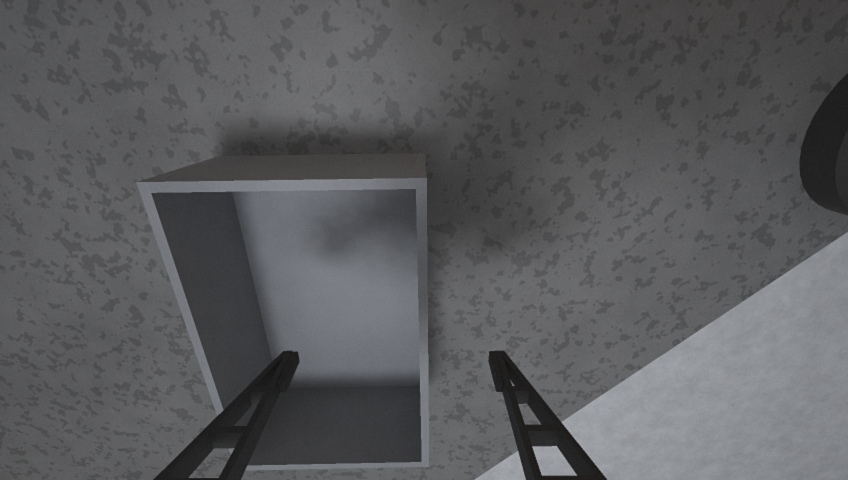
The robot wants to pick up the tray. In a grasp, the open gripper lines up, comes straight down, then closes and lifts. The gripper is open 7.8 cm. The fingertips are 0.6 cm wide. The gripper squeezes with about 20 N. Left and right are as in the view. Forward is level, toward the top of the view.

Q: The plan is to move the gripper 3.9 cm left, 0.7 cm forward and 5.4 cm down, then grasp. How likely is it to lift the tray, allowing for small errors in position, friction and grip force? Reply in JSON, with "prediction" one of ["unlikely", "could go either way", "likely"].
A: {"prediction": "unlikely"}

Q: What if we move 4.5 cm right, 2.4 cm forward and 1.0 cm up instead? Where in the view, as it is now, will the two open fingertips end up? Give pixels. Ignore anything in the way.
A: (405, 322) and (620, 321)

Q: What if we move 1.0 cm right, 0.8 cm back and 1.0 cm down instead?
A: (332, 352) and (505, 352)

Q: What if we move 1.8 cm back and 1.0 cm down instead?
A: (312, 370) and (481, 370)

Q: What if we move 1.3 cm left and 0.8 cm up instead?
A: (259, 370) and (459, 369)

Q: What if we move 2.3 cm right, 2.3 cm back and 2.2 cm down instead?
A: (366, 361) and (522, 360)

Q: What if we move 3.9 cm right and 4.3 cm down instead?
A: (400, 297) and (547, 298)

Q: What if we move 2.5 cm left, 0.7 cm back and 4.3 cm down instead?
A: (279, 309) and (426, 309)

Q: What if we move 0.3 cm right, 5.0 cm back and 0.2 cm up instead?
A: (320, 443) and (488, 442)
